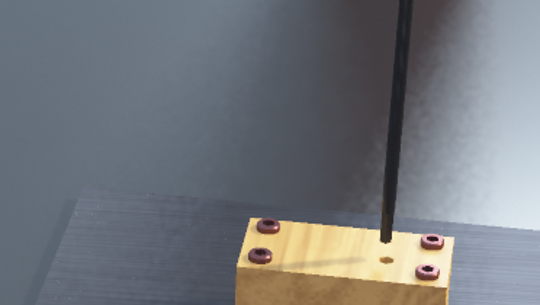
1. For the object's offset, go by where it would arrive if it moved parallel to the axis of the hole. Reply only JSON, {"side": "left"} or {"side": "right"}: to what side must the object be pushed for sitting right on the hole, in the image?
{"side": "right"}
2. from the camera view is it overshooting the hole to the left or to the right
to the left
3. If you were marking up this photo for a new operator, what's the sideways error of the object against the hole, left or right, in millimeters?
Left, 1 mm
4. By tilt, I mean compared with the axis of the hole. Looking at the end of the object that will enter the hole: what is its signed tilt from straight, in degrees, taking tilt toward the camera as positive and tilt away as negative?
-10°
